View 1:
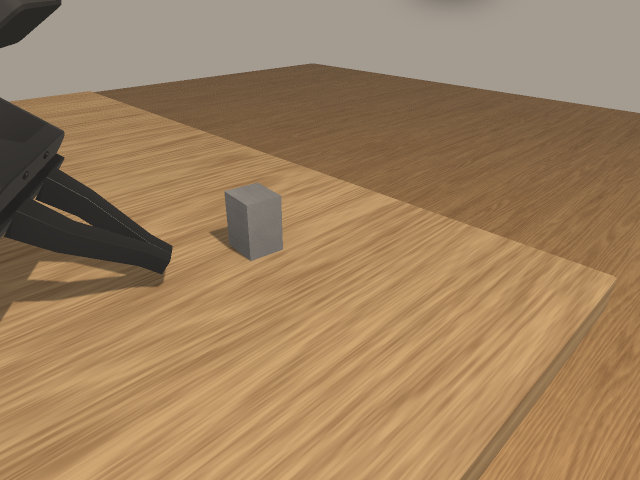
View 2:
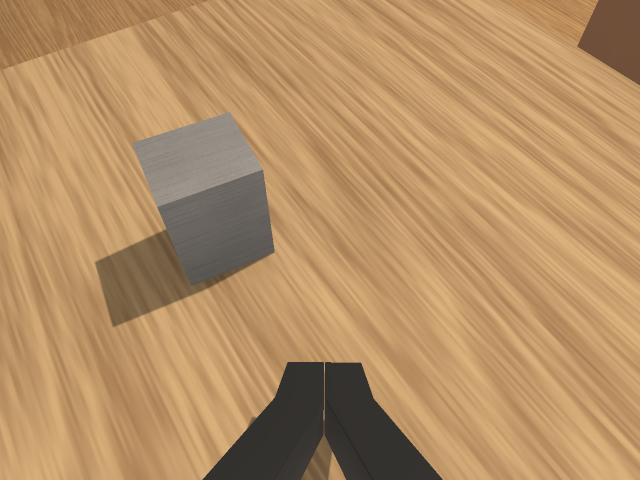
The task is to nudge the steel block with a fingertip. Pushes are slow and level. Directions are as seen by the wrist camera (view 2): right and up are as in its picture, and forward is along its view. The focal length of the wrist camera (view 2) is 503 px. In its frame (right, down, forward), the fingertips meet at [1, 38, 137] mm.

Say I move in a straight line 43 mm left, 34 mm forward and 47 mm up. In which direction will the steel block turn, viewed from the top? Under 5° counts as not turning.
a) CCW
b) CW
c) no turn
b

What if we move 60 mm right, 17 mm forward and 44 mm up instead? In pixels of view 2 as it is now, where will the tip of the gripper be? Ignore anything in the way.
[519, 221]

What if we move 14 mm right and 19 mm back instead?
[384, 402]
